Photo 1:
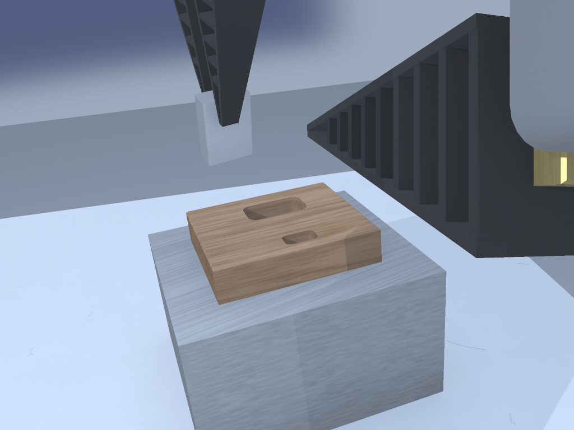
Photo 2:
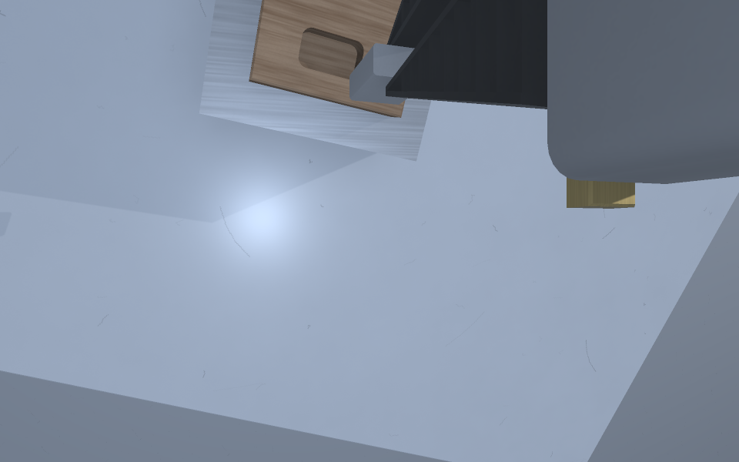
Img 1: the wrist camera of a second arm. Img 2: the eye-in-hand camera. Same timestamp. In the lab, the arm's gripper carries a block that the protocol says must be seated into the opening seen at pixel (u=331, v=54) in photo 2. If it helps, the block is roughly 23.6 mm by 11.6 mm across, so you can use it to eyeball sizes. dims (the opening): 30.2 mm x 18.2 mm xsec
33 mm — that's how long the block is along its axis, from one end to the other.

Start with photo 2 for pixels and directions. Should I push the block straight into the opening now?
No. Tilt the block's back end 3° to the left and 15° toward the bottom of the picture, pivoting on its leading end. Roll it 9° clockwise, as seen from its back end. Shift the block 13.9 mm to the left and 16.8 mm toward the top of the picture. Then slide it straight in.
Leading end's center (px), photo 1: (227,154)
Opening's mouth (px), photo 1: (274,208)
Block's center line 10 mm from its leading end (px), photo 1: (225,136)
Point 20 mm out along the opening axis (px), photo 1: (270,170)
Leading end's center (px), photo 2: (375,89)
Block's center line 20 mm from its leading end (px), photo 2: (391,74)
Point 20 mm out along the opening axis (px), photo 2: (340,49)
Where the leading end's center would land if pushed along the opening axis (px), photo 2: (360,91)
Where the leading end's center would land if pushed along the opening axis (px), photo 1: (234,206)
